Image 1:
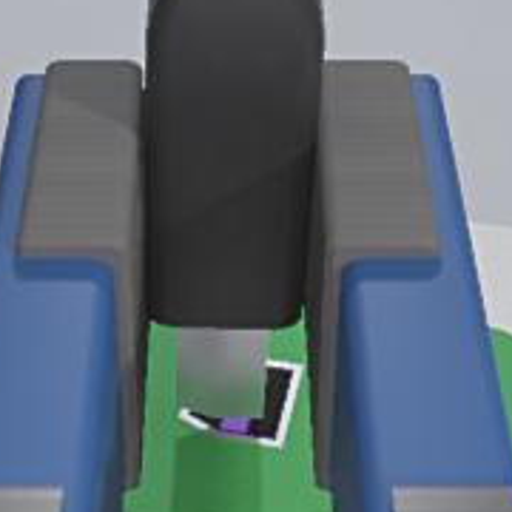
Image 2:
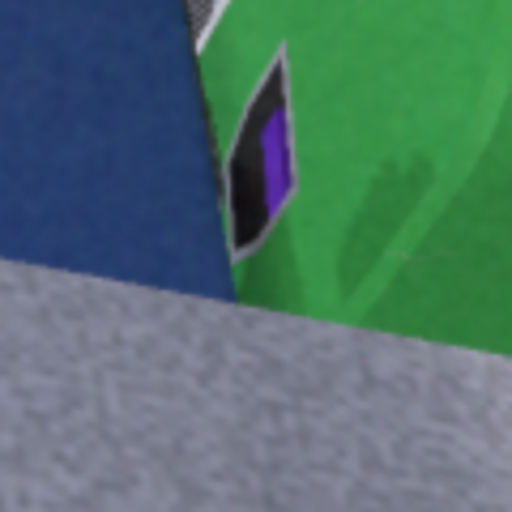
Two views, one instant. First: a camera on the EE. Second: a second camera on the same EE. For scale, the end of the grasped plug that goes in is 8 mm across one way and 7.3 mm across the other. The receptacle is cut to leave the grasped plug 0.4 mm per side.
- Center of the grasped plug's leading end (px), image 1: (219, 385)
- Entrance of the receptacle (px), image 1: (240, 397)
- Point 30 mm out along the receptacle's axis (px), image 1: (242, 117)
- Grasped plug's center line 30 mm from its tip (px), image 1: (231, 92)
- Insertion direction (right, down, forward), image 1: [0.00, 0.81, 0.59]
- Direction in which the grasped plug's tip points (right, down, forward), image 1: [-0.03, 0.82, 0.58]
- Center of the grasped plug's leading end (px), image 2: (195, 199)
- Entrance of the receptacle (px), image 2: (259, 164)
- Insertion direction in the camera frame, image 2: [0.97, 0.20, 0.15]
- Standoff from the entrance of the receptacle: 3.1 mm
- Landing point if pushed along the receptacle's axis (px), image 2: (251, 210)
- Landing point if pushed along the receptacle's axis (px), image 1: (219, 411)

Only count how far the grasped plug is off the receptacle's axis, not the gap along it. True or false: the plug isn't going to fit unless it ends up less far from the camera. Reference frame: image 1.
False

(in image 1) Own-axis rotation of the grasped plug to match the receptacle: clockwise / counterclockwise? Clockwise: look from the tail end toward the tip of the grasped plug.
Clockwise

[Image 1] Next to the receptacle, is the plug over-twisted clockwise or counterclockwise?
counterclockwise

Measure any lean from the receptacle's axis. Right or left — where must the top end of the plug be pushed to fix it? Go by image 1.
It must be pushed to the left.
